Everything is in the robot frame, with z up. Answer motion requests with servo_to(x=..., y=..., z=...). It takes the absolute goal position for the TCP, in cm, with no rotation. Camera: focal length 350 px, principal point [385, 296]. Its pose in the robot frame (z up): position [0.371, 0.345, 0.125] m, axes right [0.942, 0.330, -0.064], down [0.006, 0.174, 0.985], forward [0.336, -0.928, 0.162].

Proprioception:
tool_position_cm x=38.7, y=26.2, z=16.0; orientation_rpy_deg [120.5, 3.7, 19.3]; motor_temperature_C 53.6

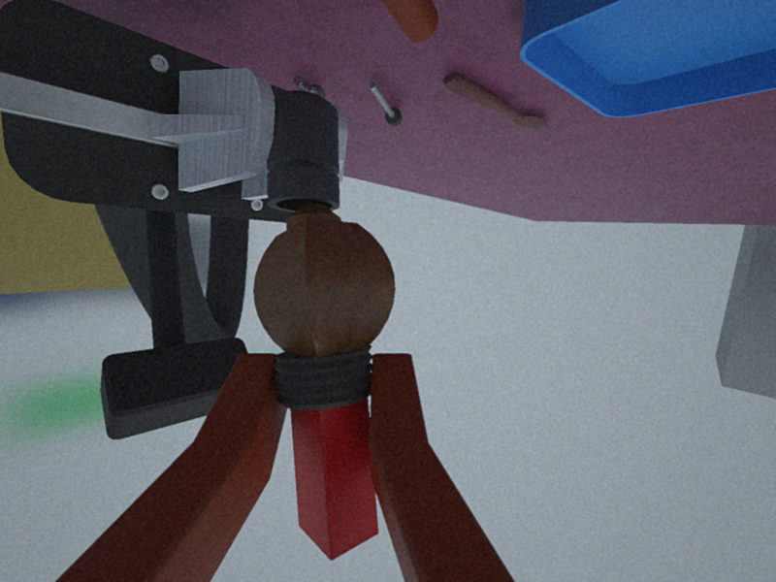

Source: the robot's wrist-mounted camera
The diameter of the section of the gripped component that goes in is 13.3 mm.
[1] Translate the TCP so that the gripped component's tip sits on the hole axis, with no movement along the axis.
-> servo_to(x=38.5, y=26.1, z=16.0)

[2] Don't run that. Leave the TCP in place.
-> servo_to(x=38.7, y=26.2, z=16.0)
